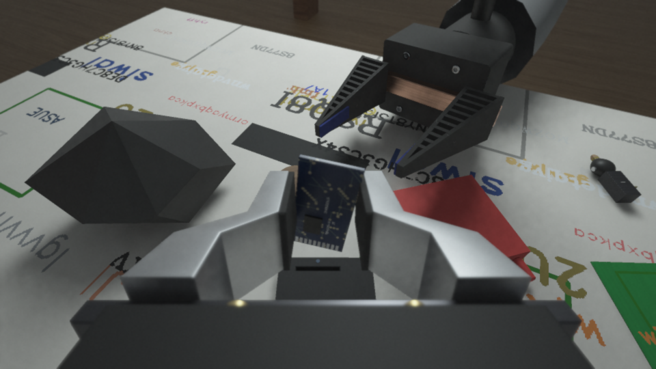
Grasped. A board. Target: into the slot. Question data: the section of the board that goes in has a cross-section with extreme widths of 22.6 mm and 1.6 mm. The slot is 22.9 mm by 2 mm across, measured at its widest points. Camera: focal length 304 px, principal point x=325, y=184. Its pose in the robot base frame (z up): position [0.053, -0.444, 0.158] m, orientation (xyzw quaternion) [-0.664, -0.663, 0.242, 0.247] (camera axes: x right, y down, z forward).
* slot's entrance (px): x=317, y=268
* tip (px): x=317, y=245
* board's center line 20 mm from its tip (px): x=322, y=216
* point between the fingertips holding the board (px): x=325, y=197
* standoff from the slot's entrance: 28.8 mm
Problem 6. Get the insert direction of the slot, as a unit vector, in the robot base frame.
[0.00, 0.00, -1.00]
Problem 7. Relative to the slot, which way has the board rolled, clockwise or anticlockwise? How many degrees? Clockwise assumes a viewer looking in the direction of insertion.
clockwise, 11.2°
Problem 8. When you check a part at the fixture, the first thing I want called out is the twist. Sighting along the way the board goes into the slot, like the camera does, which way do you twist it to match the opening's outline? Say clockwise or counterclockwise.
counterclockwise
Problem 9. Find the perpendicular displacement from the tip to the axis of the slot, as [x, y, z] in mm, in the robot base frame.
[-2.3, -0.1, 0.0]
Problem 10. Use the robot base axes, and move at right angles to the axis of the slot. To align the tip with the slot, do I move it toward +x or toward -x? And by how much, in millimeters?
-x, 2.3 mm
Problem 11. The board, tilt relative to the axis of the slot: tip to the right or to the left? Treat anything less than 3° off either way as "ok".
left
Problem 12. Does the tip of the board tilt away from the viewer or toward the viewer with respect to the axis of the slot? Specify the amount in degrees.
toward, 5.2°
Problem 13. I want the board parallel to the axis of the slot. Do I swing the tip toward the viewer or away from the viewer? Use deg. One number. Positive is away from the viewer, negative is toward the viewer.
+5.2
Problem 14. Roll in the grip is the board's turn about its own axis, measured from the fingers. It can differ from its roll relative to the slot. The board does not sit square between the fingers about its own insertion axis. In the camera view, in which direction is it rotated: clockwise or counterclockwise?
Clockwise
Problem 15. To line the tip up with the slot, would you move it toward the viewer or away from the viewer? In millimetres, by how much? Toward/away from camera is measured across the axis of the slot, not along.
away, 2.3 mm
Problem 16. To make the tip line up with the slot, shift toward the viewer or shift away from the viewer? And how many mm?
away, 2.3 mm
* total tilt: 8.6°
